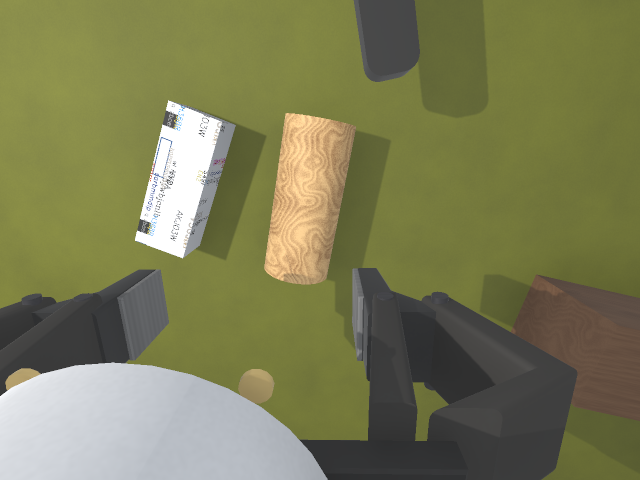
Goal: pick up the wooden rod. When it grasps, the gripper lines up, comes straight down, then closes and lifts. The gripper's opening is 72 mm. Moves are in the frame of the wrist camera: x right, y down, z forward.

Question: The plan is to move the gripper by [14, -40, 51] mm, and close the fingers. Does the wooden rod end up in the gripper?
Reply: No.

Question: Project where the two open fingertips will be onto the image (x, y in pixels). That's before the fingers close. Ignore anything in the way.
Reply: [235, 206] and [368, 205]

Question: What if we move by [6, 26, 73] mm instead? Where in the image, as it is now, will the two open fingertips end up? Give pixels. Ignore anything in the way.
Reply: [232, 318] and [350, 318]

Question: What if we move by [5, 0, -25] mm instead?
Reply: [142, 310] and [375, 309]
